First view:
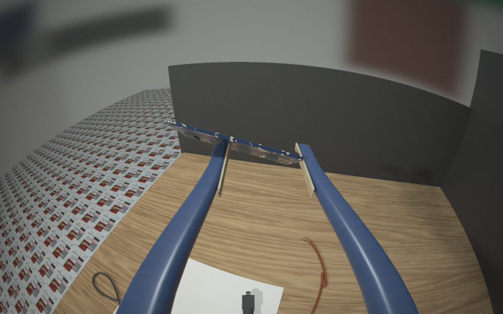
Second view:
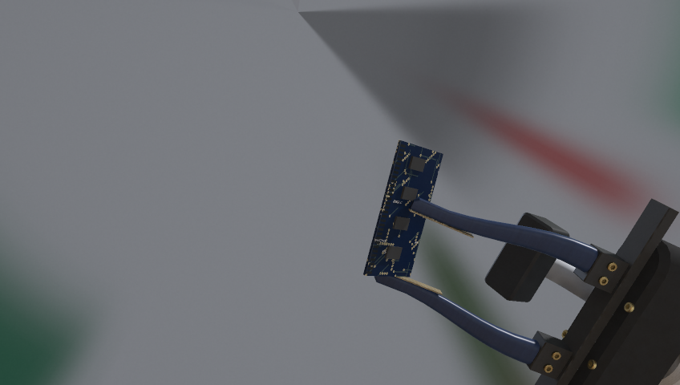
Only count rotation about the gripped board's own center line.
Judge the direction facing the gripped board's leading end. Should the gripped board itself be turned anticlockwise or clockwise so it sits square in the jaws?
Clockwise
